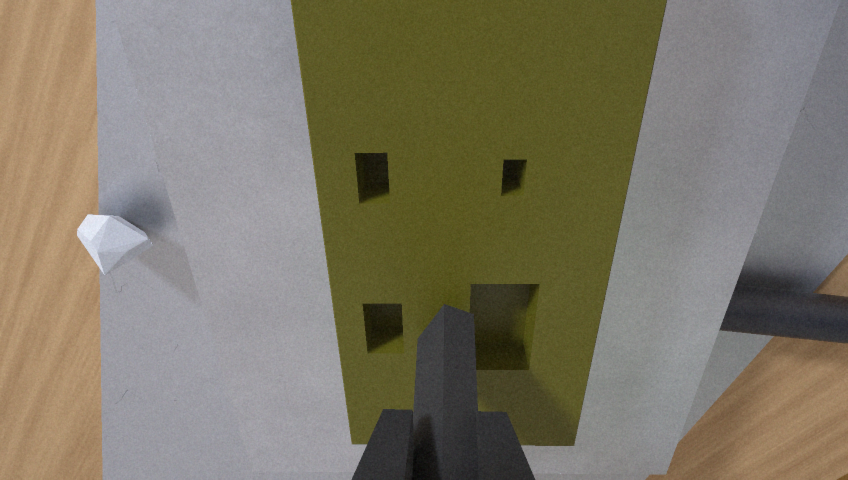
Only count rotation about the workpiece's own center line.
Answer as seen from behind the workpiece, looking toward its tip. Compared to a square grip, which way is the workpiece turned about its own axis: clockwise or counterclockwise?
Clockwise
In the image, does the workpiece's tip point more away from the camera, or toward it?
Away
